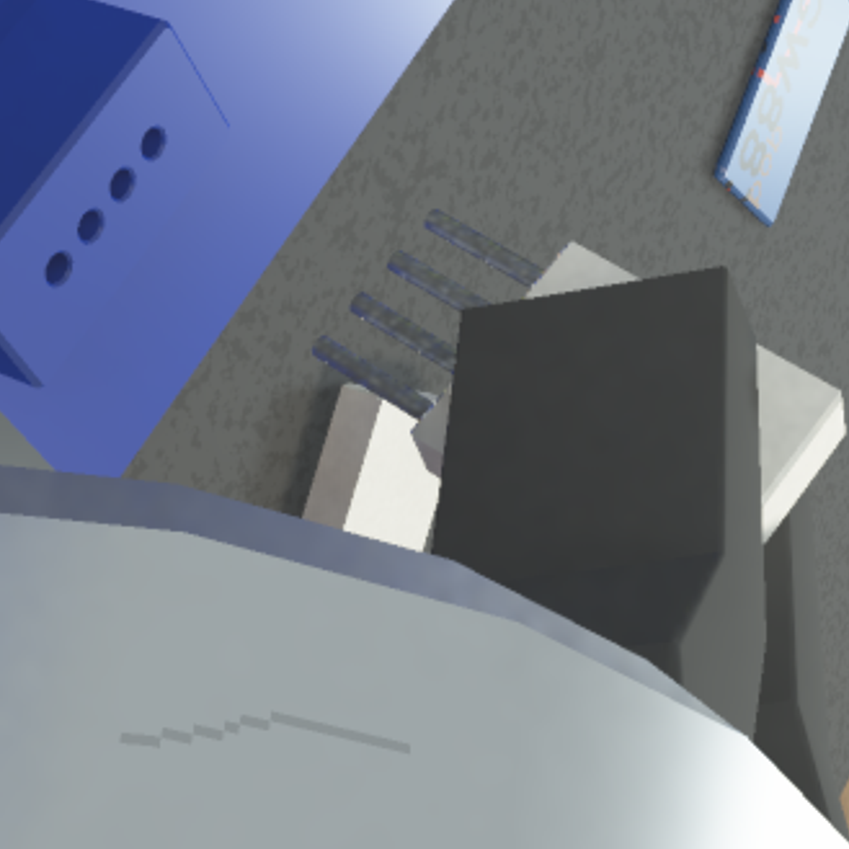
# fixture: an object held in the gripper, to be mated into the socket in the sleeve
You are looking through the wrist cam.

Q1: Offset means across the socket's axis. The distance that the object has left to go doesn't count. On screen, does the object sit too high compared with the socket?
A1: Yes
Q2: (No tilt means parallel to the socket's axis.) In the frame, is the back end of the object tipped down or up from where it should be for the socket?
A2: down
